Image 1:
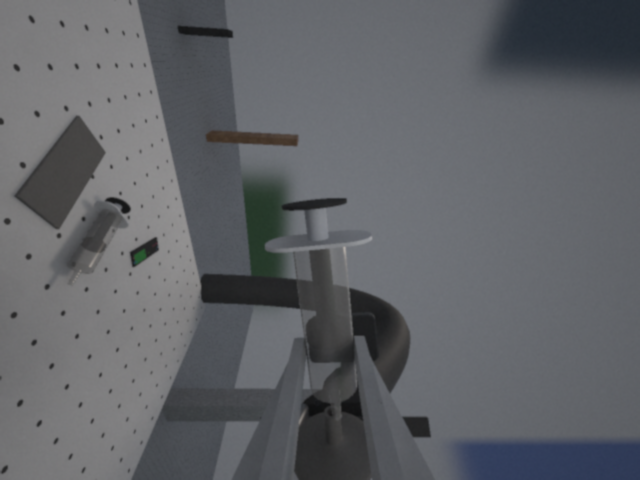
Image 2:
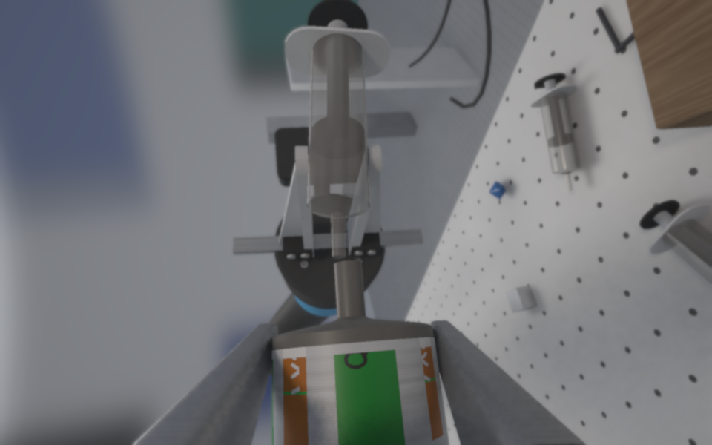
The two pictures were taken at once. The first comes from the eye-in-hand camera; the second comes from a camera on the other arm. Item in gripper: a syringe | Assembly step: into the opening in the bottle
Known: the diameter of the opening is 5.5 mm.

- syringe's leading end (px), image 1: (337, 416)
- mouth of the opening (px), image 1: (332, 411)
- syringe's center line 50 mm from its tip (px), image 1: (326, 322)
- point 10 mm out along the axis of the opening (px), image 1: (331, 394)
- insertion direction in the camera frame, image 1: [0.04, 0.98, 0.20]
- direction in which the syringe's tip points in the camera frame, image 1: [0.10, 0.97, 0.22]
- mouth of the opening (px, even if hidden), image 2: (347, 263)
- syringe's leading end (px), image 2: (338, 257)
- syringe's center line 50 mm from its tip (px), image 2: (338, 129)
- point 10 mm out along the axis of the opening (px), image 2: (345, 232)
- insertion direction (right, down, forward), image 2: [0.08, 0.94, -0.33]
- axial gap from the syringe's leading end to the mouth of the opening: 4.1 mm
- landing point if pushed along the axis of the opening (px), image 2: (339, 269)
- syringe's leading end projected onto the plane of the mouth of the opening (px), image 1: (337, 424)

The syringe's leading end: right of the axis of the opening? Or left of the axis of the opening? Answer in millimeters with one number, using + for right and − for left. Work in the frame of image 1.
2.1

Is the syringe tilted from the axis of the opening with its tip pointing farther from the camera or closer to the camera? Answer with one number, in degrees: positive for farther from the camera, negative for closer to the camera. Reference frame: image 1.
1

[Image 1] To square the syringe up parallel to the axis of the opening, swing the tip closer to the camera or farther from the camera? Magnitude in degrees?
closer, 1°

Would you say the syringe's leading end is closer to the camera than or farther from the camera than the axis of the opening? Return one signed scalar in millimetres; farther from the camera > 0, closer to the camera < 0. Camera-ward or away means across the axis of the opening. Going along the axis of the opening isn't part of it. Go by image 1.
-7.4

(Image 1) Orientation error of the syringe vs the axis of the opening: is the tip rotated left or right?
right

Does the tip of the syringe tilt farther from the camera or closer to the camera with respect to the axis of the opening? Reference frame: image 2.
closer

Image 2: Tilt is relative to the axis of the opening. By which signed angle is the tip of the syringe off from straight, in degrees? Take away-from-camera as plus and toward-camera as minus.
-2°
